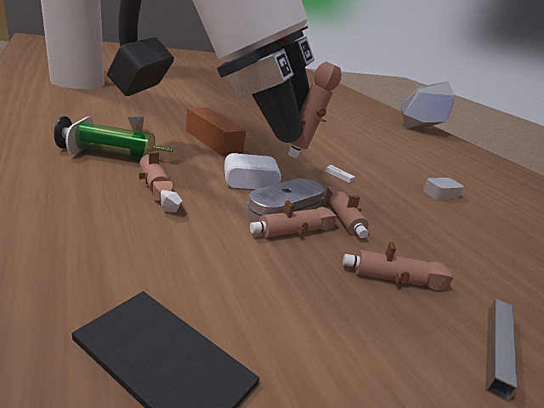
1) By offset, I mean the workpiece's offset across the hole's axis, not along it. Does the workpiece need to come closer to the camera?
No.
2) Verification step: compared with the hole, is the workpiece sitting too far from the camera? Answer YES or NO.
NO
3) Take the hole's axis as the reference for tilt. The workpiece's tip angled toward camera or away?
toward
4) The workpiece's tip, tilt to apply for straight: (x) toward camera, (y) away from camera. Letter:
y
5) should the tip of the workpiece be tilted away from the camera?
yes
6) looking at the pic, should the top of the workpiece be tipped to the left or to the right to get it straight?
left
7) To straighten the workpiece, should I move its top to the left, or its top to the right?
Top to the left
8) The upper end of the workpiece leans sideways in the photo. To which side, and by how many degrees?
Right, 13°
